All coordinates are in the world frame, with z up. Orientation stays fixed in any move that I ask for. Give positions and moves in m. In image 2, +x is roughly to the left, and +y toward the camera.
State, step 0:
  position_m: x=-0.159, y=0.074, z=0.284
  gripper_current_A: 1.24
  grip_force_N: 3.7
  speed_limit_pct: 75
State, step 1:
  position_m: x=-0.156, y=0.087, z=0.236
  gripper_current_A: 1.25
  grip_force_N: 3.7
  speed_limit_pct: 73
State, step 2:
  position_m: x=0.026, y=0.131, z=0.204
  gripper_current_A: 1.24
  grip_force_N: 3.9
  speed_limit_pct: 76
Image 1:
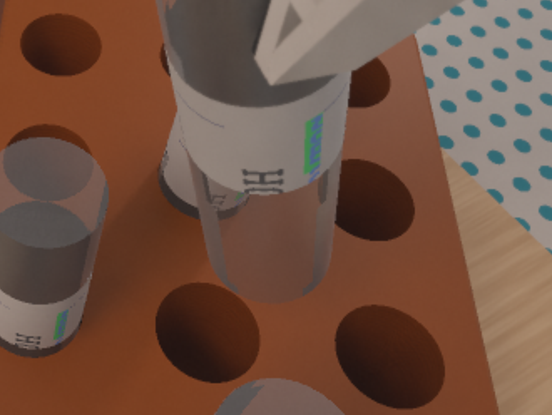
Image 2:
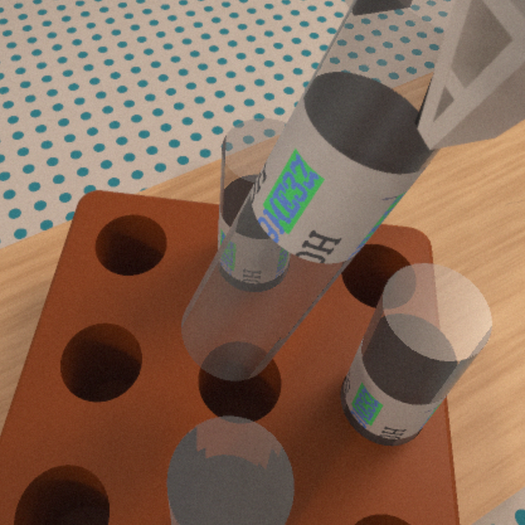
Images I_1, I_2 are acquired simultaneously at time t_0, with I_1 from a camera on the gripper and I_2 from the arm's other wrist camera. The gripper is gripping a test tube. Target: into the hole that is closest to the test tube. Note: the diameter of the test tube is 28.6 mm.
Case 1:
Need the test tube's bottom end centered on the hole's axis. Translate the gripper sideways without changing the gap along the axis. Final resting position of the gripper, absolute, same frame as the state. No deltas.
x=0.021, y=0.126, z=0.204
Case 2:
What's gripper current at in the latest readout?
1.24 A
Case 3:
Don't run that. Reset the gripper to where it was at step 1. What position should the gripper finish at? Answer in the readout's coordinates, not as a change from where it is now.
x=-0.156, y=0.087, z=0.236
